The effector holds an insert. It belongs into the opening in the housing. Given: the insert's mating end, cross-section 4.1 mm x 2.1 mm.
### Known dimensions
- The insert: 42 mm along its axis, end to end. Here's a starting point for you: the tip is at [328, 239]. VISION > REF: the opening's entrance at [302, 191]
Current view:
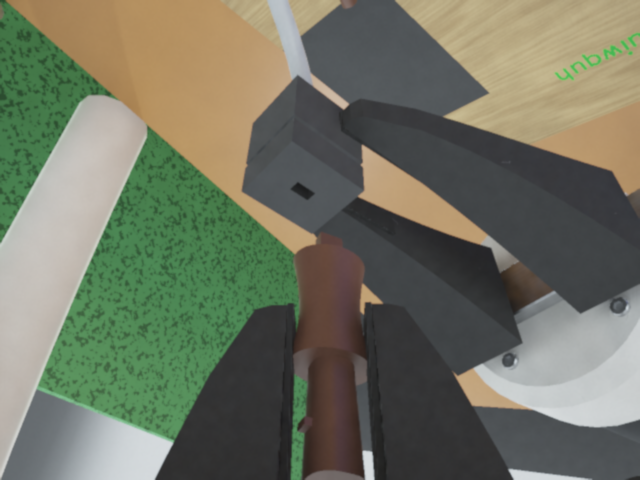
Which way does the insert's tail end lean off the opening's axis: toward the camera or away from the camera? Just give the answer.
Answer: toward
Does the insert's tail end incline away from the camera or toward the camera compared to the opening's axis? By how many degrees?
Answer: toward, 2.2 degrees
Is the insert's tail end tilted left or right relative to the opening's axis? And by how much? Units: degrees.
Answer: right, 0.9 degrees
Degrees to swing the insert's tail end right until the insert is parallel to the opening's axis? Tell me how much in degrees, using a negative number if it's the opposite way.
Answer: -0.9
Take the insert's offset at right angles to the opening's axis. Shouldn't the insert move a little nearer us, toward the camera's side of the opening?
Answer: No
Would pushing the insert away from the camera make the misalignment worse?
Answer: No
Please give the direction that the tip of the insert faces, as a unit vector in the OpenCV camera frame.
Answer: [0.00, -0.69, 0.72]
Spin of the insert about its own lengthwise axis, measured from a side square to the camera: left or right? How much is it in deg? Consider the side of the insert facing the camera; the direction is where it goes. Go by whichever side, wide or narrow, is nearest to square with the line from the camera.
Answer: right, 27.3 degrees
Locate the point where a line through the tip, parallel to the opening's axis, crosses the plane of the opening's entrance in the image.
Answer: [329, 183]
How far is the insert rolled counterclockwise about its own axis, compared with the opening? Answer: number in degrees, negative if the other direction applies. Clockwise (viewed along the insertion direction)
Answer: 14.5
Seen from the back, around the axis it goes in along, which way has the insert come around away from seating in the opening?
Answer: Counterclockwise
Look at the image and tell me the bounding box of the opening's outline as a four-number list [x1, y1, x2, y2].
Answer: [289, 181, 315, 200]
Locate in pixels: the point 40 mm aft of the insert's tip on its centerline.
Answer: [332, 465]
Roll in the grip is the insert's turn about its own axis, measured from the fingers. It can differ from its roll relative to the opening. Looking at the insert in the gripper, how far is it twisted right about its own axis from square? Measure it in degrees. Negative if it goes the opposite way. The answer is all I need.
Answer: 27.2
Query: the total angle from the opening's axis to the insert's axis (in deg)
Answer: 2.4 degrees
